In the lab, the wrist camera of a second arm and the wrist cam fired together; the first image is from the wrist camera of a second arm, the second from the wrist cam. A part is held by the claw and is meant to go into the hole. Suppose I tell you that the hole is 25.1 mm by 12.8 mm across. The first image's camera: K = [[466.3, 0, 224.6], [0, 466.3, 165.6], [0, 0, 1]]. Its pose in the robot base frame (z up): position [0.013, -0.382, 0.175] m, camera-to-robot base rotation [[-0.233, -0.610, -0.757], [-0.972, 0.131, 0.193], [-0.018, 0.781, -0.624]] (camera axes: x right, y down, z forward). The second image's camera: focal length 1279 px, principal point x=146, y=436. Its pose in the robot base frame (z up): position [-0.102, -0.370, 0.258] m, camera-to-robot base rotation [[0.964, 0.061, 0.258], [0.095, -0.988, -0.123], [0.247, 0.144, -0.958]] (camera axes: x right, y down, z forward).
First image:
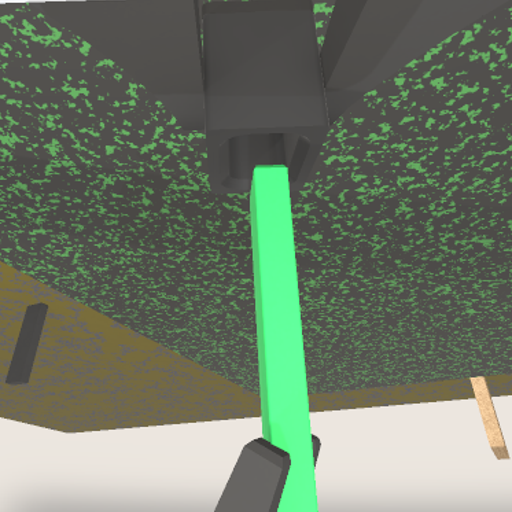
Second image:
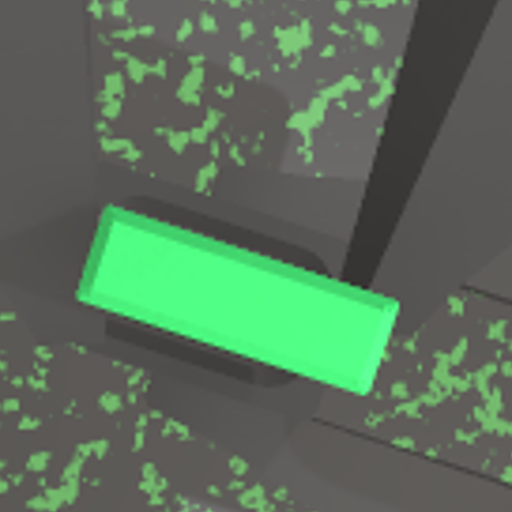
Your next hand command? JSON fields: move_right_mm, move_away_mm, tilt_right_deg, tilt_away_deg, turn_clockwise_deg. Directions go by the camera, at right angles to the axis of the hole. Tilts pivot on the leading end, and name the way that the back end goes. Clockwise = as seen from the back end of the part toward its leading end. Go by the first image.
{"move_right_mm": -0.8, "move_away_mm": 1.9, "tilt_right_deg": 0, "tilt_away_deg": 0, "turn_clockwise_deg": 0}
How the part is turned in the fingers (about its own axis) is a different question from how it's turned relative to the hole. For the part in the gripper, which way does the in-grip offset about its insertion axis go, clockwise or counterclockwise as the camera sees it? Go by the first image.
clockwise
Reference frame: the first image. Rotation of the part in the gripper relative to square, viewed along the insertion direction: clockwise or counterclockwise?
Clockwise
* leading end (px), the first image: x=266, y=181
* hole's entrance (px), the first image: x=261, y=165
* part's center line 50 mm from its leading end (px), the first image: x=288, y=492
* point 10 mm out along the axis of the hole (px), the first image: x=264, y=214
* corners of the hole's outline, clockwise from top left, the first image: x=229, y=139, x=303, y=136, x=286, y=185, x=228, y=187
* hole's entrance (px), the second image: x=204, y=291
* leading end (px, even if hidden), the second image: x=219, y=302
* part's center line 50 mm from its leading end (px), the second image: x=229, y=301
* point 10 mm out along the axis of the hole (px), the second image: x=204, y=291
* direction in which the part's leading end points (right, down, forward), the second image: [0.04, -0.10, 0.99]
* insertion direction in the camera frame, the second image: [0.04, -0.11, 0.99]
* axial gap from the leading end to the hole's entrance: 4.1 mm
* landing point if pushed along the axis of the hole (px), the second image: x=218, y=302
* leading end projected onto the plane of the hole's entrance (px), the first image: x=264, y=161
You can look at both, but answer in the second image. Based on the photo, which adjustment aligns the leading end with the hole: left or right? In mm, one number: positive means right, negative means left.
-1.7
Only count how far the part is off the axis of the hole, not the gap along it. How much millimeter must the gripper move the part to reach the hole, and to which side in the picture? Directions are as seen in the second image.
1.7 mm to the left
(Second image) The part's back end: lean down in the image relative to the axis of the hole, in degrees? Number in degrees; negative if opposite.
0
